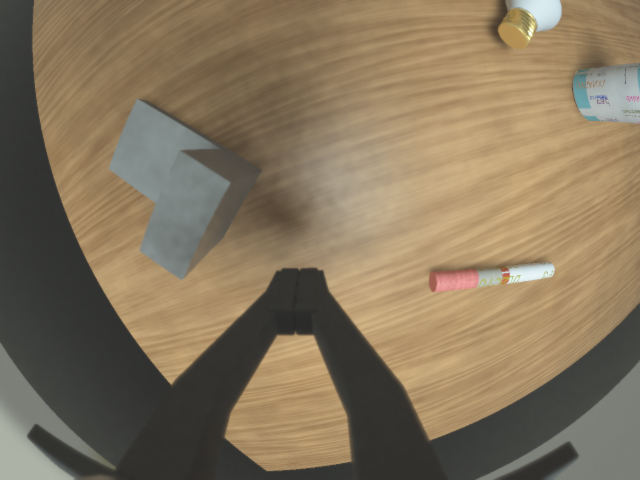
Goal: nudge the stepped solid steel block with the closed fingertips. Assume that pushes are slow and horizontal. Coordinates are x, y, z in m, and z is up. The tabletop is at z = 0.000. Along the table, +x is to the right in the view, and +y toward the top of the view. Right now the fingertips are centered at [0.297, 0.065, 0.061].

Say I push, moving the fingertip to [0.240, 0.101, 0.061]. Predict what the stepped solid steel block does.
It slides along with almost no turn.

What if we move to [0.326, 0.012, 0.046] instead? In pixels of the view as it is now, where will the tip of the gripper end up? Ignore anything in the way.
[347, 339]

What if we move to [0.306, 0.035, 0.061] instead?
[316, 326]
